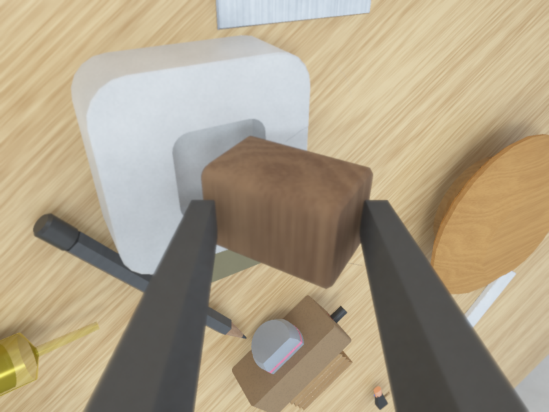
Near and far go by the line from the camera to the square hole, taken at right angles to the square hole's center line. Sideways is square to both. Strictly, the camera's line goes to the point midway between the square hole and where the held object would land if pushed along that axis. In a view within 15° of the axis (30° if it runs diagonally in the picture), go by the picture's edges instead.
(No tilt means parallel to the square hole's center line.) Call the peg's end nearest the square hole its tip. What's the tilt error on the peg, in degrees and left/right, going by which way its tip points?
25° left
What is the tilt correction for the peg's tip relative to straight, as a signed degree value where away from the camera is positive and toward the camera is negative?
+18°
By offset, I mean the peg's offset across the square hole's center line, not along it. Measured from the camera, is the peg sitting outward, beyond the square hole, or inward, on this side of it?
Outward
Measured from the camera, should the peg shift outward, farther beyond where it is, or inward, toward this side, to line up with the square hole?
Inward
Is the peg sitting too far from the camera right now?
Yes
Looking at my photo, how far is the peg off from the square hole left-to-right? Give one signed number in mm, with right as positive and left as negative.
-2.4 mm
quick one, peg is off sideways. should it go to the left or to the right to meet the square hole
to the right
